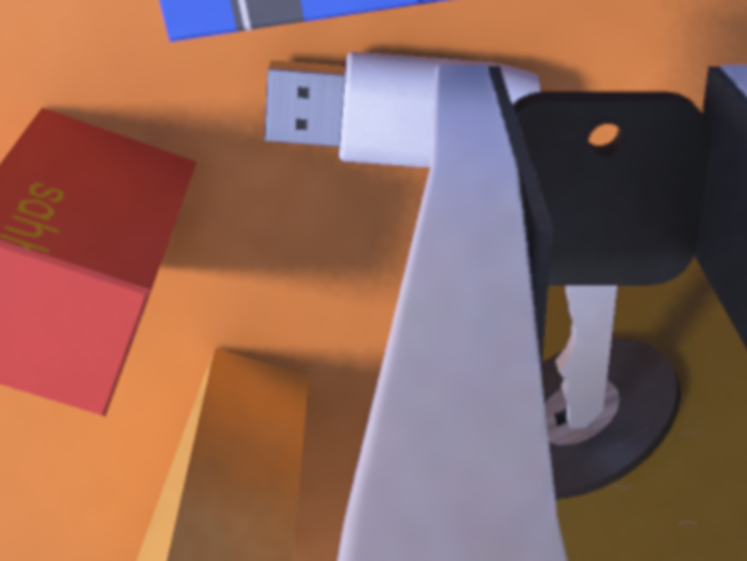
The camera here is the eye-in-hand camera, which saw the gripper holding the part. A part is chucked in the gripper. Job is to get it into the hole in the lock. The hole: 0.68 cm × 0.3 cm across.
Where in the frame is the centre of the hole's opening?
[577, 410]

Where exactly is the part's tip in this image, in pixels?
[575, 422]

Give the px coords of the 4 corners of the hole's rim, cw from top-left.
[553, 414], [597, 394], [602, 407], [557, 427]

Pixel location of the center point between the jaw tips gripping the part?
[595, 154]

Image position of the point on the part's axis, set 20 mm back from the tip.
[588, 293]

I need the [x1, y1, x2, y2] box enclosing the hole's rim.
[553, 394, 602, 427]

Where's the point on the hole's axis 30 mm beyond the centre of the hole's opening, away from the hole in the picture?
[478, 247]

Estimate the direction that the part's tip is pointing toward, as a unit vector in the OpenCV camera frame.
[0.00, 0.91, 0.42]

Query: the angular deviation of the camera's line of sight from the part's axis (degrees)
53

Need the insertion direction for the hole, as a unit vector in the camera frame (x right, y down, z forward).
[0.50, 0.78, 0.38]

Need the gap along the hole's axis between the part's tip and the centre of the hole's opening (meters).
0.002

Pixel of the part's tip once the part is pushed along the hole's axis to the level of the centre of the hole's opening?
[582, 434]

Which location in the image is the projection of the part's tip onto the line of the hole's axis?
[570, 399]

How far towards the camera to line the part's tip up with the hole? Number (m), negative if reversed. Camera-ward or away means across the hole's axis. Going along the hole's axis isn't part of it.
-0.005

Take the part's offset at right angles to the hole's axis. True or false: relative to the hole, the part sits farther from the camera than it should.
False

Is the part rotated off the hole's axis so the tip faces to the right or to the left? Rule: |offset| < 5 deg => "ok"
left
